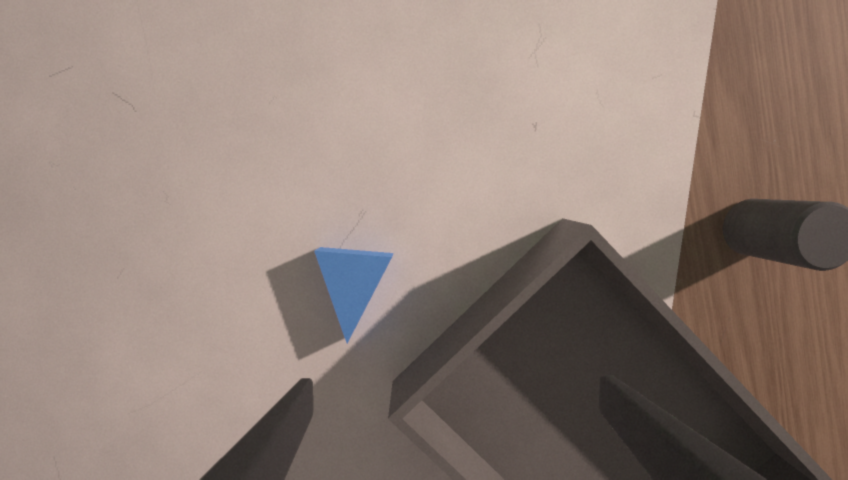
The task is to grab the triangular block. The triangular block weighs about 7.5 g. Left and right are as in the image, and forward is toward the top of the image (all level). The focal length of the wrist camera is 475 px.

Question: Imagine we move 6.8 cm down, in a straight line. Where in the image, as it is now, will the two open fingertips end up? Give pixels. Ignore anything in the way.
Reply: (350, 321) and (535, 319)

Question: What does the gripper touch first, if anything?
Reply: Nothing
